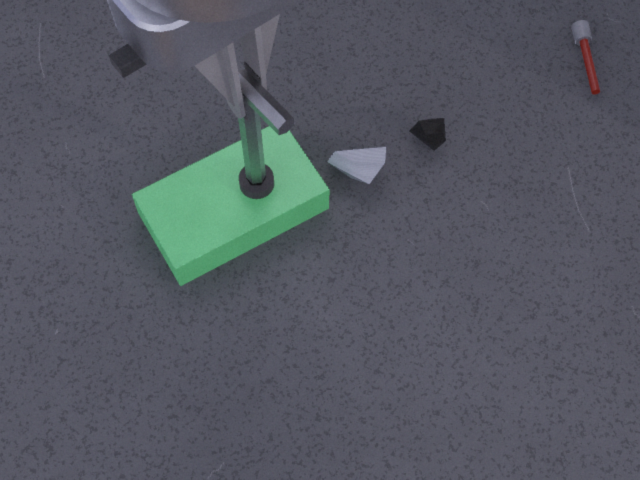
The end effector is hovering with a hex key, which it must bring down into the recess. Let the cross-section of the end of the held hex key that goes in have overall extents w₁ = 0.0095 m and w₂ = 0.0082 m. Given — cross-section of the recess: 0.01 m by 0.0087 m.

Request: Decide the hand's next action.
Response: Twist the hex key 10° clockwise, as seen from its tail end. Then guide it straight in.
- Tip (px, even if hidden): [256, 176]
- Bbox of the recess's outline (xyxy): [246, 169, 265, 185]
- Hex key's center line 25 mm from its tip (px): [252, 149]
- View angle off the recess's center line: 30°
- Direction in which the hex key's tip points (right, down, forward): [0.00, 0.44, 0.90]
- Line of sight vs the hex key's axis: 30°
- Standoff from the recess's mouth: 1.1 mm
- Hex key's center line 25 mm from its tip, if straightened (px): [252, 149]
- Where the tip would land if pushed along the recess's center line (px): [256, 177]
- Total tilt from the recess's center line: 0°
